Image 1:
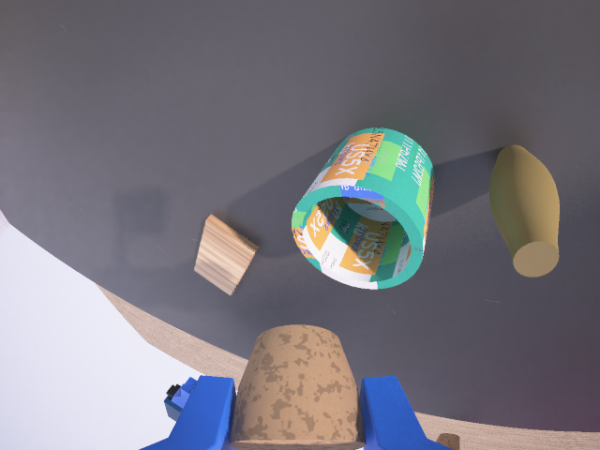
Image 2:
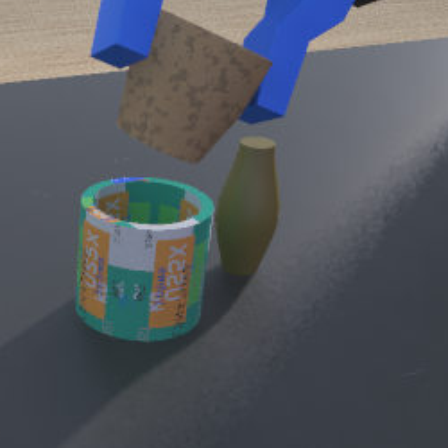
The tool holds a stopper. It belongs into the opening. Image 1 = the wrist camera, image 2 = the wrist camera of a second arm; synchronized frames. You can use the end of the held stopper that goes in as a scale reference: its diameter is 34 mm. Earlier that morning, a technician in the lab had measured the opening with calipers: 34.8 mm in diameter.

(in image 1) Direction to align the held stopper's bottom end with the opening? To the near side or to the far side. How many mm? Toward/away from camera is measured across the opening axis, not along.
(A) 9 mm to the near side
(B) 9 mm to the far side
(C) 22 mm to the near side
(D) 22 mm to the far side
C
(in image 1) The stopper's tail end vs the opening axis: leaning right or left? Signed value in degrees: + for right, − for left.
+23
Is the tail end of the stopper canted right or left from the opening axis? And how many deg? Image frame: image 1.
right, 23°
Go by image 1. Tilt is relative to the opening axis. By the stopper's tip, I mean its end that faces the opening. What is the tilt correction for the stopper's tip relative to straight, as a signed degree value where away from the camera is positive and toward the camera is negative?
-6°
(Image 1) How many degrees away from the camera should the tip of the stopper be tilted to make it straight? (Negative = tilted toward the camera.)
-6°
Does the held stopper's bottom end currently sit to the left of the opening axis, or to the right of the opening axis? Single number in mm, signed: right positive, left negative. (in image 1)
-3
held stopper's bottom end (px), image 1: (298,344)
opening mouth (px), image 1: (354,243)
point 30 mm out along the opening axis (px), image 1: (317,325)
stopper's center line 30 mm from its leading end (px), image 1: (297,440)
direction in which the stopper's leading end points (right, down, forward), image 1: [0.00, -0.67, 0.74]
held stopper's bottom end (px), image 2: (157,142)
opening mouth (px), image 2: (146,201)
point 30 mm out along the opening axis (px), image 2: (155,111)
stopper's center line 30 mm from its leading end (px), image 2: (208,43)
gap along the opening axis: 28 mm
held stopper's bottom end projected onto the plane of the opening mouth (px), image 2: (149,231)
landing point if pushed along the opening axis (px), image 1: (329,279)
